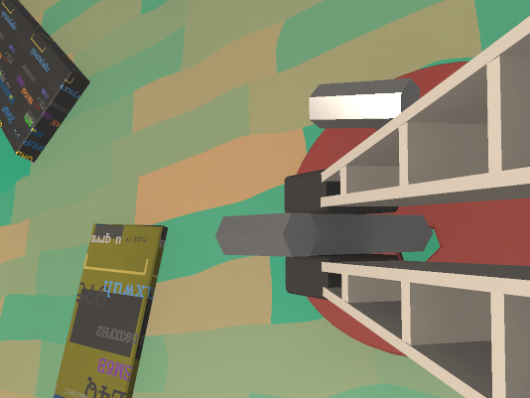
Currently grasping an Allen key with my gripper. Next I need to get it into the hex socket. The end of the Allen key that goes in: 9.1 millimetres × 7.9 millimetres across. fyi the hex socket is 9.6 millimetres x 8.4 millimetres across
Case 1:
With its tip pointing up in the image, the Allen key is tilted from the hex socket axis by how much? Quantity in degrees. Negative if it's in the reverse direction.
+11

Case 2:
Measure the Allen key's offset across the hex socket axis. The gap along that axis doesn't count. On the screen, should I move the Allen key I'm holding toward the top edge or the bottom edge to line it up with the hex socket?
bottom

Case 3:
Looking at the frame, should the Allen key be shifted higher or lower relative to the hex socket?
Lower

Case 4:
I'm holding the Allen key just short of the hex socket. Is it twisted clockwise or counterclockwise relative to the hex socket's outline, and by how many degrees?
Counterclockwise, 6 degrees.

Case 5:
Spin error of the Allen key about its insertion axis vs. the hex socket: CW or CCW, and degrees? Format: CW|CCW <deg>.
CCW 6

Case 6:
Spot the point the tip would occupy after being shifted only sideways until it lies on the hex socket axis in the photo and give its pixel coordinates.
[413, 240]

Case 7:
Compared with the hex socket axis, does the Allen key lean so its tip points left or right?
right

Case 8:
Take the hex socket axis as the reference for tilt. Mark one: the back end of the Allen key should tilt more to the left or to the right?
right

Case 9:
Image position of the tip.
[414, 233]

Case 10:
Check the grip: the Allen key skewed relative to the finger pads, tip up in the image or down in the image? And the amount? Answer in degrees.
0 degrees

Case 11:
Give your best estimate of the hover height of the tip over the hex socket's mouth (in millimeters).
1.6 mm

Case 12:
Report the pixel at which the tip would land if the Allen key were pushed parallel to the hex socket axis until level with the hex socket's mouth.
[417, 235]

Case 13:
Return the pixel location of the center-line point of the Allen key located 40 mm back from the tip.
[281, 234]

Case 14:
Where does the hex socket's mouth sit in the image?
[415, 242]
